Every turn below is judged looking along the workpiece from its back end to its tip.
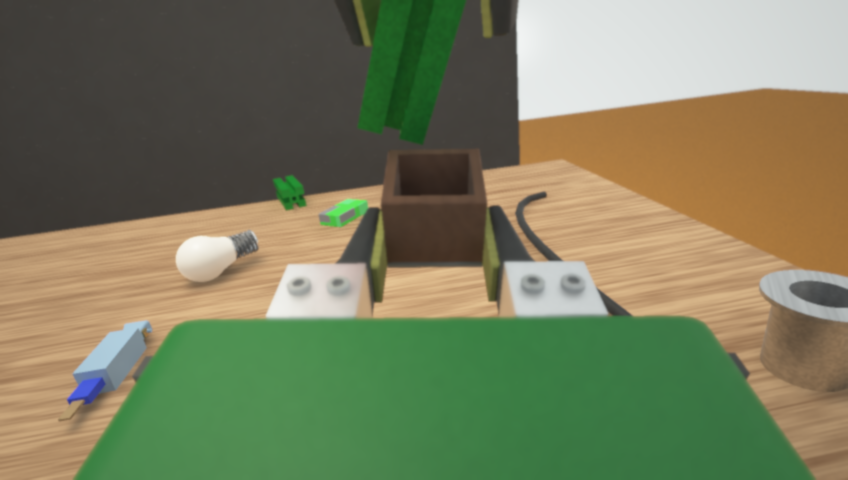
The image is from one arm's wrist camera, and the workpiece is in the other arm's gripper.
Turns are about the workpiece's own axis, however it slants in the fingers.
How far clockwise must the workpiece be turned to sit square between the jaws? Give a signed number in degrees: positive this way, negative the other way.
19
